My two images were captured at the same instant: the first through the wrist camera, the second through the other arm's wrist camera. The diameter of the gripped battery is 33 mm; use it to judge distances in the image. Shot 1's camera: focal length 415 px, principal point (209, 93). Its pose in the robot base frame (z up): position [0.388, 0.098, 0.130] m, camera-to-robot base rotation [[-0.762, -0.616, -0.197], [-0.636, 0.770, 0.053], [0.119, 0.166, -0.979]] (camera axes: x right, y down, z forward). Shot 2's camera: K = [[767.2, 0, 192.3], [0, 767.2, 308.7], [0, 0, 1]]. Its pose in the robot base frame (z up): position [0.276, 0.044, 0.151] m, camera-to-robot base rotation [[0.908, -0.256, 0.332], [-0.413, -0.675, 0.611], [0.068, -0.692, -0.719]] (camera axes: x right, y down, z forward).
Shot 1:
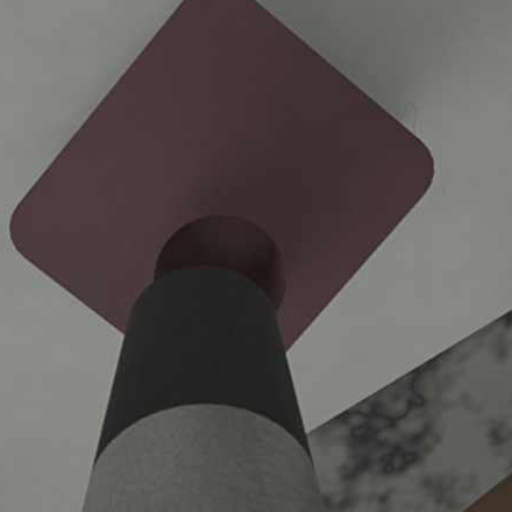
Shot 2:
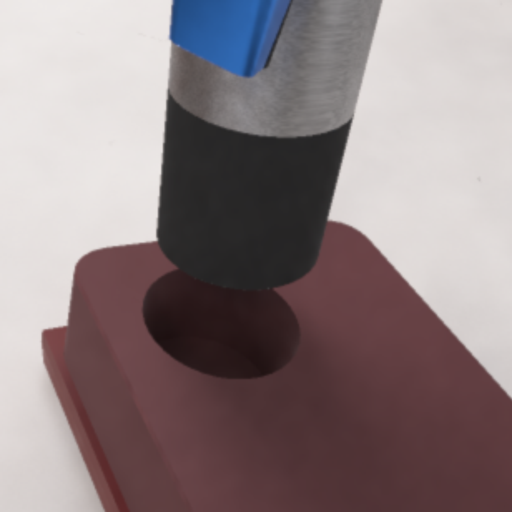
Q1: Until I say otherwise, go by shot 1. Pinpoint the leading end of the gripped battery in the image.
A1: (202, 333)

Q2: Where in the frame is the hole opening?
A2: (220, 279)

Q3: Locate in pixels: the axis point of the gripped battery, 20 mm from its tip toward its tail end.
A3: (203, 422)

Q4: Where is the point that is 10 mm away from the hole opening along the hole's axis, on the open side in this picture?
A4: (221, 302)

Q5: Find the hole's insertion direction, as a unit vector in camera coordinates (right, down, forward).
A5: [-0.01, -0.07, 1.00]

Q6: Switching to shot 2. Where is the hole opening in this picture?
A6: (222, 318)

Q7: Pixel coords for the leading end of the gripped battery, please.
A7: (237, 239)

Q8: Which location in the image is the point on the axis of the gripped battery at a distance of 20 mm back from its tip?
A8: (252, 151)

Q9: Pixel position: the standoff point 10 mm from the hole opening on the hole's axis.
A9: (233, 283)

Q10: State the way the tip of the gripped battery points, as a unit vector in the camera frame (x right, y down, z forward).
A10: [-0.09, 0.76, 0.65]

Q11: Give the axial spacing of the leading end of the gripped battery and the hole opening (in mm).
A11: 17

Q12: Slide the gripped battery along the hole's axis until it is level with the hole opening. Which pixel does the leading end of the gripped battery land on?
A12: (218, 301)

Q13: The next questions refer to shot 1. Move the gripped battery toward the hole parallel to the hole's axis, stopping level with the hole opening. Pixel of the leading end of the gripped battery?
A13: (203, 290)

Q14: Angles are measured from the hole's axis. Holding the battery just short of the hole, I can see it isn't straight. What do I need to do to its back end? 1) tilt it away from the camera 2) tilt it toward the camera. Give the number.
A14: 2

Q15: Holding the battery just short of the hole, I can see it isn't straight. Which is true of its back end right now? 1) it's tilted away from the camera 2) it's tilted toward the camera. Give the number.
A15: 1

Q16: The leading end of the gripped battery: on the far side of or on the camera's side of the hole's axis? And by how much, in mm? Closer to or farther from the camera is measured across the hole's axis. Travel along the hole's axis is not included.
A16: 3 mm to the far side

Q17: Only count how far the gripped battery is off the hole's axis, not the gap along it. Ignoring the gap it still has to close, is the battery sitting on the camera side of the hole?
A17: No
